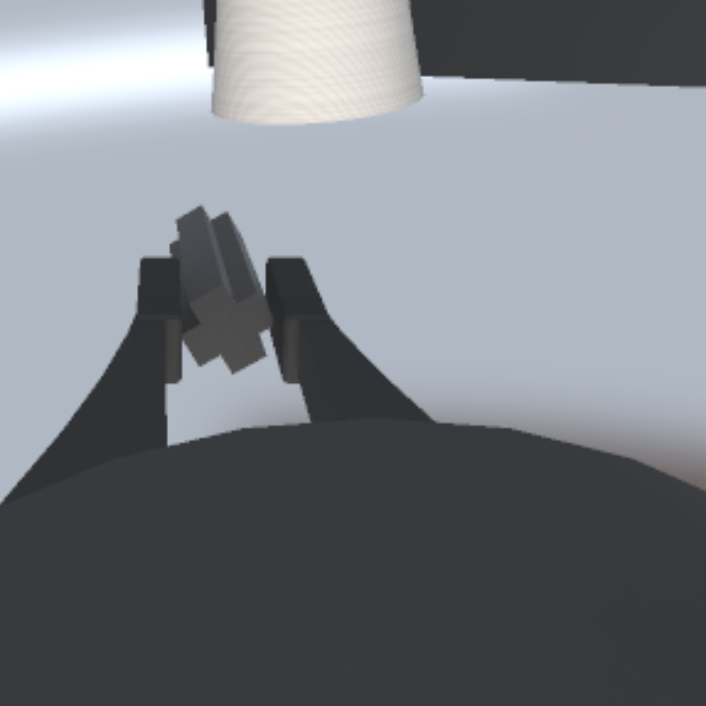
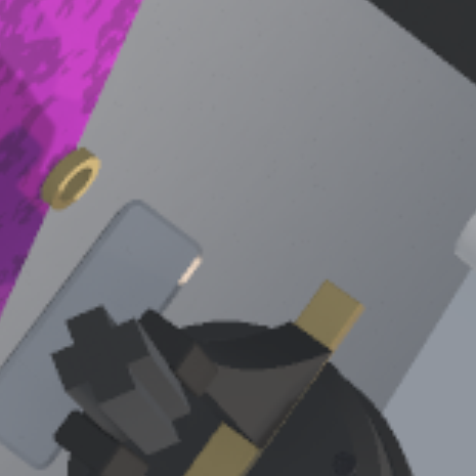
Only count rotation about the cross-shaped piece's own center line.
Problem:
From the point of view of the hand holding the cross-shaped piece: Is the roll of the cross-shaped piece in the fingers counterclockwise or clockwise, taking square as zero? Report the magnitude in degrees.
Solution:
31° counterclockwise
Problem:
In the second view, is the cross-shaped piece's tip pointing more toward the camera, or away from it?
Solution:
Toward
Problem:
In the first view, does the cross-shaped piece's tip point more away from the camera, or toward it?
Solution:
Away
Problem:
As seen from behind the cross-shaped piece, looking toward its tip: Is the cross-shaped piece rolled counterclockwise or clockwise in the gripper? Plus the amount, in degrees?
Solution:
31° counterclockwise
